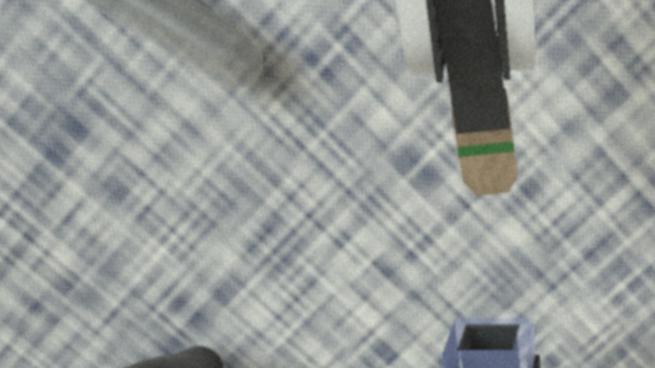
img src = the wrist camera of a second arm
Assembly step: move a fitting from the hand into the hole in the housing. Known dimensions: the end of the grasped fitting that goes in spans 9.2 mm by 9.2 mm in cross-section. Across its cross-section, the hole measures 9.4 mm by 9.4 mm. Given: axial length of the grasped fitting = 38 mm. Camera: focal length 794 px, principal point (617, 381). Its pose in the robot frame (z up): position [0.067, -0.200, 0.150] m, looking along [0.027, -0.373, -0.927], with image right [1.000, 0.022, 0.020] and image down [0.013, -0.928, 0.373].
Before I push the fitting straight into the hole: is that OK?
No. Tilt the fitting's back end 3° right and 8° farther from the camera, pivoting on its leading end. Roll it 9° clockwise, as seen from its back end. Shift the fitting 3 mm left and 4 mm closer to the camera. Then slide it straight in.

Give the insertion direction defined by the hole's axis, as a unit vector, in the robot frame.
[0.03, -0.98, -0.18]

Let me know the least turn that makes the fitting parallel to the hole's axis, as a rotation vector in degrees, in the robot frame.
[-8, 0, -2]

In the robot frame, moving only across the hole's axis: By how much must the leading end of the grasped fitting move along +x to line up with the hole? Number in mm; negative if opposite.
-2

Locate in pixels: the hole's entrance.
(489, 336)

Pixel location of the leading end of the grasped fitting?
(492, 187)

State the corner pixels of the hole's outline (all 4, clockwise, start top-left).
(468, 325), (516, 325), (511, 349), (460, 349)

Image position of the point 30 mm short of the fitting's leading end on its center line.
(465, 3)

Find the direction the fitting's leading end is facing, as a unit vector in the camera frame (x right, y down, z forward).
[0.03, 0.76, 0.64]

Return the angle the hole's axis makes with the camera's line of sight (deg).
62°

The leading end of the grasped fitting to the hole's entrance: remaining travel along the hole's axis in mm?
27 mm

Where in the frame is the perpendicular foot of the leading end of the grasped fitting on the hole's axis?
(475, 195)

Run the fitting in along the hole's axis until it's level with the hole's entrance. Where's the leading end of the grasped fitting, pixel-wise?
(504, 326)
